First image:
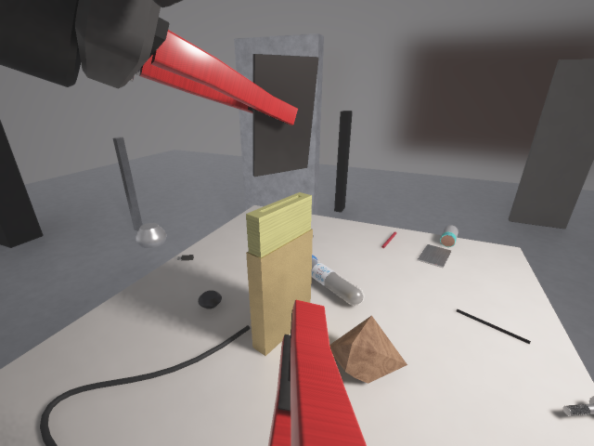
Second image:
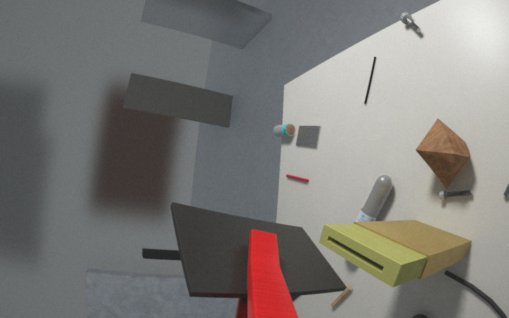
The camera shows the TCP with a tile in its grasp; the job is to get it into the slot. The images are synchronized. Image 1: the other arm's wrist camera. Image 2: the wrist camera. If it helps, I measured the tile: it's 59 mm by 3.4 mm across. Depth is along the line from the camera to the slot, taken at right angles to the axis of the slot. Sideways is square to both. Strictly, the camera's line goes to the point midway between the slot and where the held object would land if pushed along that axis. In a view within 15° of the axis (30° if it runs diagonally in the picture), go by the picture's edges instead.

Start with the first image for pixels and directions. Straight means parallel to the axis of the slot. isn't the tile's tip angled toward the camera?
no
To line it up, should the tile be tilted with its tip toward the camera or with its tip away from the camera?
Tilt it 8° with its tip toward the camera.
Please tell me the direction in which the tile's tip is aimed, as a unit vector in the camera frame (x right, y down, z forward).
[-0.08, 0.85, 0.53]
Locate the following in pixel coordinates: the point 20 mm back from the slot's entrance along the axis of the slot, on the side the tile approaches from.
(281, 183)
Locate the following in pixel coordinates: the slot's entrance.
(282, 203)
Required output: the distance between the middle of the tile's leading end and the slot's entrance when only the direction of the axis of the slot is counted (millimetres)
32 mm
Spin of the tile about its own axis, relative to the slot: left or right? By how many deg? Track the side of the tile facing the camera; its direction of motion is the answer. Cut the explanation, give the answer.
Left, 19°
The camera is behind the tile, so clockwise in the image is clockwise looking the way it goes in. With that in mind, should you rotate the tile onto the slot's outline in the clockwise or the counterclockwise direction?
Rotate it in the counterclockwise direction.
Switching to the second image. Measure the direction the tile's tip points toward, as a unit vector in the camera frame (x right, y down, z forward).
[0.81, 0.27, 0.51]
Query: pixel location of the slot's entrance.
(352, 252)
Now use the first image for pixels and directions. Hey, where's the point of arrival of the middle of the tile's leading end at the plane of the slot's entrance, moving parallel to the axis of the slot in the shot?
(281, 203)
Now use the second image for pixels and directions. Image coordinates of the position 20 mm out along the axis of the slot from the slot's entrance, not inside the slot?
(334, 255)
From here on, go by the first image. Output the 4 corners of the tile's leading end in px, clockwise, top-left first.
(252, 175), (305, 166), (307, 168), (254, 177)
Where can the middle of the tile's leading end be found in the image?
(281, 171)
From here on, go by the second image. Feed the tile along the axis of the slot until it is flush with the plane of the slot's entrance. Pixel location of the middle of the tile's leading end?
(352, 253)
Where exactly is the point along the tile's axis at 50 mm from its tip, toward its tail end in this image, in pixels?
(262, 252)
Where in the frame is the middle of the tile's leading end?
(321, 256)
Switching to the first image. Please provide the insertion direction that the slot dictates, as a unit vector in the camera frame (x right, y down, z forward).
[-0.01, 0.91, 0.41]
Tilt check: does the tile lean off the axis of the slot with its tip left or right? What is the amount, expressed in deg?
Left, 4°
